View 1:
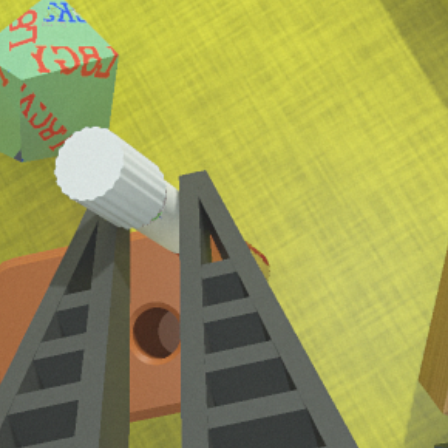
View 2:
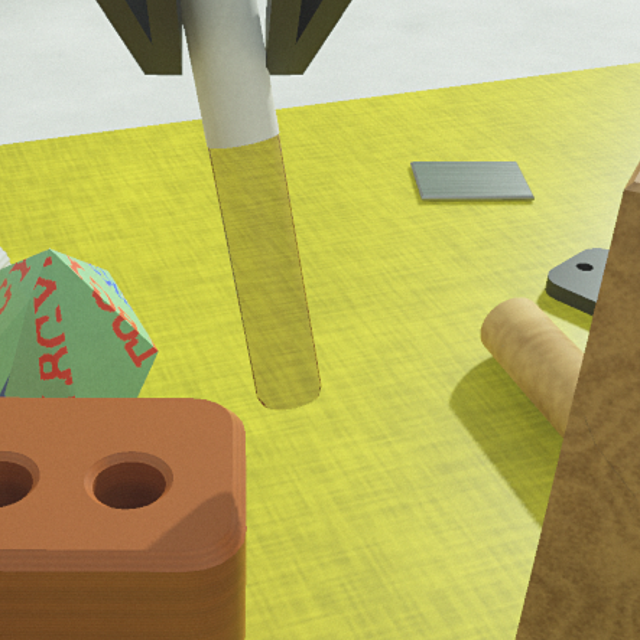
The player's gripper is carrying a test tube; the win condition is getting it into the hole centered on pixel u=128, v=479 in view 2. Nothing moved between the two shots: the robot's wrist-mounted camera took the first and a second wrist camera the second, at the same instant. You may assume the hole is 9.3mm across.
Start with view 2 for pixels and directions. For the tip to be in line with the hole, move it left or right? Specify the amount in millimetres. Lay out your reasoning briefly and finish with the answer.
Tip at (290, 397), hole at (128, 479)
Gap along the axis ≈ 8.0 mm
Pushed straight in, it lands at (288, 446)
Its miss has a component of 159.7 px right
Scale that way ≈ 7.82 px/mm
Offset = 159.7 / 7.82 = 20.4 mm
Final answer: left, 20.4 mm

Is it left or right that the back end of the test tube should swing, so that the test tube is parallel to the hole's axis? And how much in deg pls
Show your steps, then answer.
Tip at (290, 397)
30 mm back along its center line: (246, 160)
If it were straight, that would be at (299, 175)
The difference has a component of 49.1 px left
At about 8.94 px/mm, that's 49.1 / 8.94 = 5.5 mm
Its back end leans asin(5.5 / 30) = 11° that way, so its tip points right
Final answer: right, 11°

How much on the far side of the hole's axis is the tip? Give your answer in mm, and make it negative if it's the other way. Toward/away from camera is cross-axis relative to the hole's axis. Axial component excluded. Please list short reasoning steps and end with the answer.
Tip at (290, 397), hole at (128, 479)
Gap along the axis ≈ 8.0 mm
Pushed straight in, it lands at (288, 446)
Its miss has a component of 30.7 px away from the camera
Scale that way ≈ 4.98 px/mm
Offset = 30.7 / 4.98 = 6.2 mm
Final answer: 6.2

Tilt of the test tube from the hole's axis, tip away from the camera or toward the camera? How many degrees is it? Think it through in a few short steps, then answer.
If it were straight, the test tube would be seen about 54° from end-on
It's seen about 67° from end-on
Its back end leans 67 - 54 = 13° away from the camera, so its tip points toward the camera
Final answer: toward, 13°
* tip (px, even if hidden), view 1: (249, 272)
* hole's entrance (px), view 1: (155, 333)
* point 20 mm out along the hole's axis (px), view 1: (135, 334)
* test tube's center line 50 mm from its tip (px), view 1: (137, 196)
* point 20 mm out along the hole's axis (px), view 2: (118, 346)
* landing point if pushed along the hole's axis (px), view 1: (254, 274)
